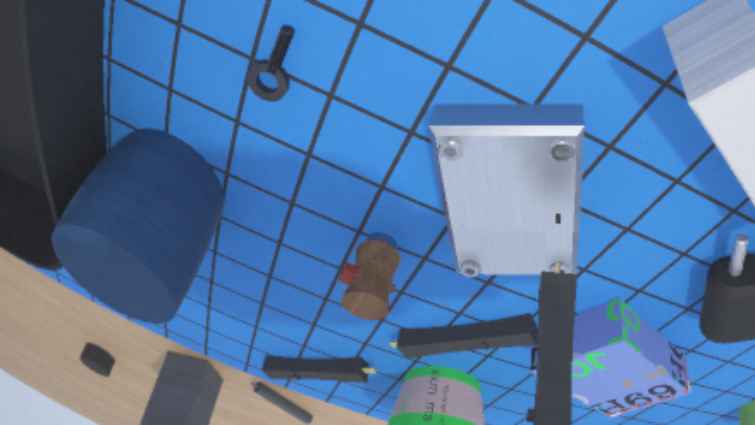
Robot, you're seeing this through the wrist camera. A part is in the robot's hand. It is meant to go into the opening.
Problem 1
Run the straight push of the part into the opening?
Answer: No. Roll the part 6 degrees counterclockwise, as seen from its rear end. Shift the part 3 mm towards the camera. Then guide it straight in.
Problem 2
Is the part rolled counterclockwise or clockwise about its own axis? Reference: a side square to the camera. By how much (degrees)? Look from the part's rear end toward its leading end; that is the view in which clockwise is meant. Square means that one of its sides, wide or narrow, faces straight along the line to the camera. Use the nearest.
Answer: Can't tell exactly from this view: probably between 11 degrees clockwise and 27 degrees counterclockwise. I'd look again from closer, or from another side.
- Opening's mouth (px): (558, 219)
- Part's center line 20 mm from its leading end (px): (555, 330)
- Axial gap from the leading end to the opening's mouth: 15 mm
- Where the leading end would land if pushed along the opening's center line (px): (558, 226)
